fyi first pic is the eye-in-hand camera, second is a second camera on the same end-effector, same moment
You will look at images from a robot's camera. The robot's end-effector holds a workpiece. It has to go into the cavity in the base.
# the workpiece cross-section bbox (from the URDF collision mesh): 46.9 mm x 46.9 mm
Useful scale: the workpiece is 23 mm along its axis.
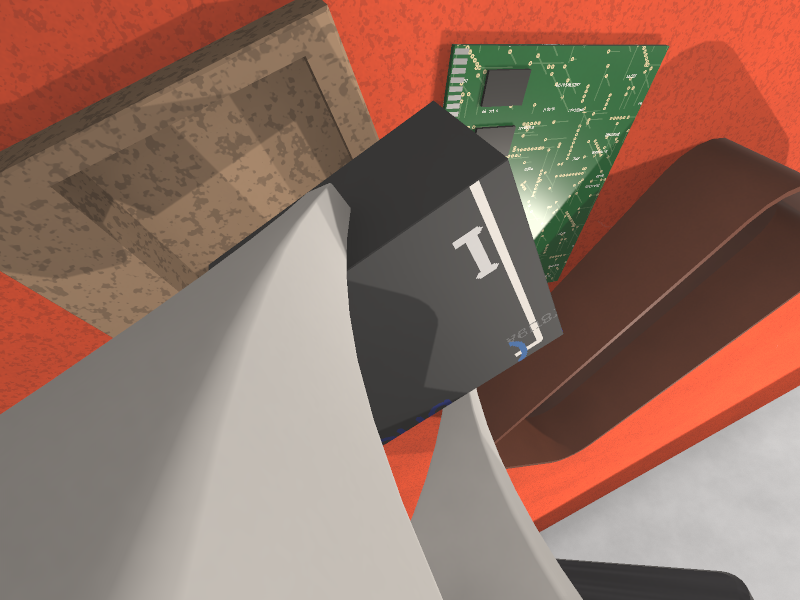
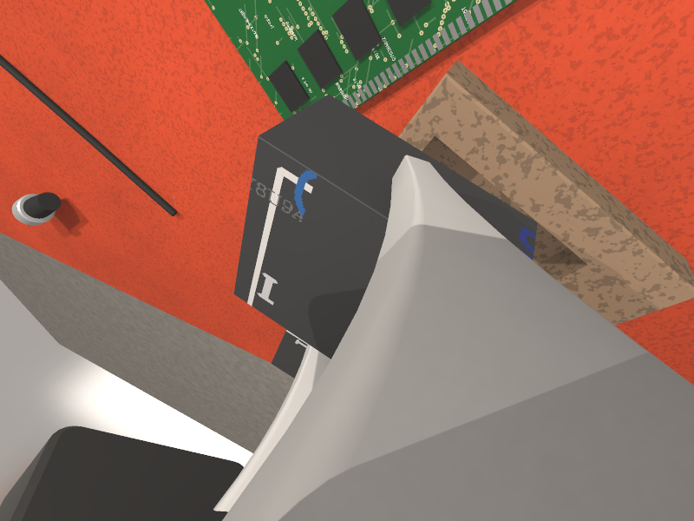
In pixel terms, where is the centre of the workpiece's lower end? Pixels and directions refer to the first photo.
(383, 266)
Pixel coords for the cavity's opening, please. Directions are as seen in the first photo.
(259, 226)
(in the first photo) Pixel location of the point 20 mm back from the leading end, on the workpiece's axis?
(418, 334)
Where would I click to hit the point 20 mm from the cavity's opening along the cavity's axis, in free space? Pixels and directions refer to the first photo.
(269, 282)
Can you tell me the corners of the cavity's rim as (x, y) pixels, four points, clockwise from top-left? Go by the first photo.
(50, 186), (305, 55), (395, 251), (230, 334)
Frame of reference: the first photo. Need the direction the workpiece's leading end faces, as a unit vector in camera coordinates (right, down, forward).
[-0.34, -0.65, 0.67]
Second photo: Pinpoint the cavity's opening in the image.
(444, 254)
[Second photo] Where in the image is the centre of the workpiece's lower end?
(381, 234)
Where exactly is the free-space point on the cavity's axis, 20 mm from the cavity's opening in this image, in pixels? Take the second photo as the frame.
(428, 298)
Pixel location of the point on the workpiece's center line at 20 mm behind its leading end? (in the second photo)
(345, 289)
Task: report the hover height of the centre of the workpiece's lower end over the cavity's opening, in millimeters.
21.6 mm
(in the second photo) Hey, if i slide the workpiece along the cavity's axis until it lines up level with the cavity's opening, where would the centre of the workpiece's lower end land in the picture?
(407, 192)
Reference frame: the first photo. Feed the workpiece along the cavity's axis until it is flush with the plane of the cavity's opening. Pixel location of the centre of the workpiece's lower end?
(357, 212)
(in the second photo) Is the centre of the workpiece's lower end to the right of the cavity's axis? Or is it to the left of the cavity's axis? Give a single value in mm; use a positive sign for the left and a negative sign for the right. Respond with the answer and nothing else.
17.4
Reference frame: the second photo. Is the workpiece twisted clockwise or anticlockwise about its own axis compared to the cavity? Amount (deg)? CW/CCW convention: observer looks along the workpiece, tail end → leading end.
Anticlockwise, 9 degrees
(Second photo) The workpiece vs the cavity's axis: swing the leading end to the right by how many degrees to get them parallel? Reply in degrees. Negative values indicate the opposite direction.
-2
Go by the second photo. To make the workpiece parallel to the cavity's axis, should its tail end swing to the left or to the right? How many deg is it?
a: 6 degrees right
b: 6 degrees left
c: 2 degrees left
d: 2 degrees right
d
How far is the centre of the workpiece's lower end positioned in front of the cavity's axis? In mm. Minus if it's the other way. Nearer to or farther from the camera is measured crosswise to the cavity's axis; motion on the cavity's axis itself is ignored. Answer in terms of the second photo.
15.3
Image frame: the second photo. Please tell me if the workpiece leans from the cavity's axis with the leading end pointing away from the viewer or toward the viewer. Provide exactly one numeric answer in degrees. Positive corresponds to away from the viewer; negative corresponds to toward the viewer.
-1
